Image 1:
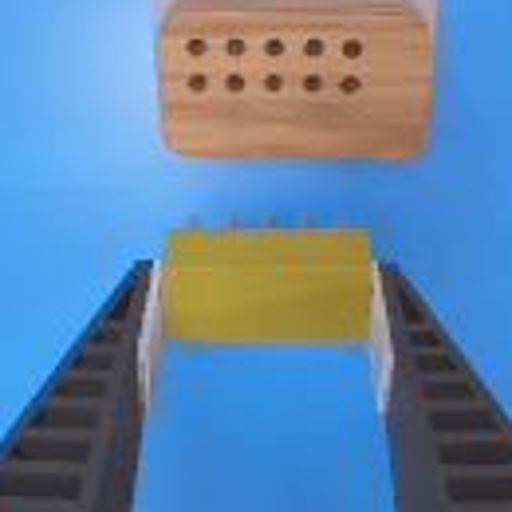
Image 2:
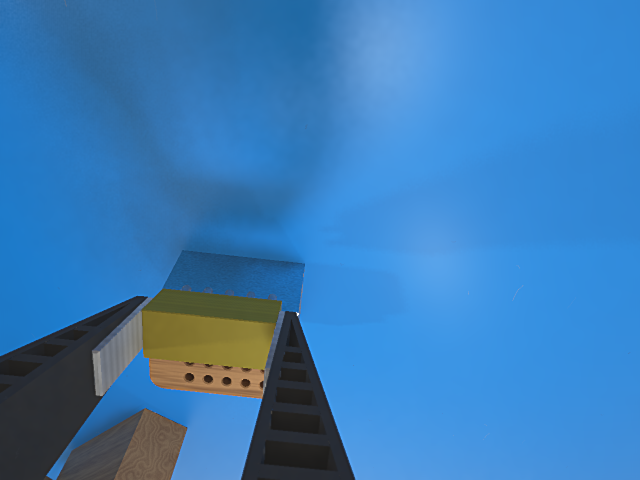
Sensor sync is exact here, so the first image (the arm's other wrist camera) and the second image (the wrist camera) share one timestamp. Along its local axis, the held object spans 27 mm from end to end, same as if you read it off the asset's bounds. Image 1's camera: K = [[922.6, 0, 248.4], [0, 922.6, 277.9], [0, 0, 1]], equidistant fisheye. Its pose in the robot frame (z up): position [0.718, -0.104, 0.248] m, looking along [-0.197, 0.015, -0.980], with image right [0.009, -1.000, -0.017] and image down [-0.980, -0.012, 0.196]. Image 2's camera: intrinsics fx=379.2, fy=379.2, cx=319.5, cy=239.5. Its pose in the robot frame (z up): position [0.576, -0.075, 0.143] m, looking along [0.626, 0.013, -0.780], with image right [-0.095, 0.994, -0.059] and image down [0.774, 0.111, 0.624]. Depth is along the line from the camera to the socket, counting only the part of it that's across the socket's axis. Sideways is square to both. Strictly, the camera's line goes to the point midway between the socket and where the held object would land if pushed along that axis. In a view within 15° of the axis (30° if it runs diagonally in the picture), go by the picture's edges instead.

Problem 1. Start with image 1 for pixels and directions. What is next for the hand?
Move the held object 0.002 m to the right and 0.037 m nearer to the camera. Then push it straight in.
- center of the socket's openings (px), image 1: (274, 67)
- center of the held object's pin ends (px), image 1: (266, 236)
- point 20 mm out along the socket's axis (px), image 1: (274, 103)
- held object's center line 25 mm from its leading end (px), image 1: (265, 301)
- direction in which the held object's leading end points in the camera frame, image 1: [0.02, -0.55, 0.84]
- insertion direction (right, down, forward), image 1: [0.02, -0.55, 0.84]
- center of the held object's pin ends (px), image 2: (229, 302)
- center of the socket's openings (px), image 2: (227, 373)
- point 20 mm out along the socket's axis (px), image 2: (213, 407)
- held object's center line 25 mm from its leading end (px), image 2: (209, 338)
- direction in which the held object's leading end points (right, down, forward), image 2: [0.02, -0.29, 0.96]
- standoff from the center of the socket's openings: 0.007 m
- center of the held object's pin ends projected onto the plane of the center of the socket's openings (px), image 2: (233, 294)
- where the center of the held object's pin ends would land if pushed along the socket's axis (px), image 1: (266, 220)
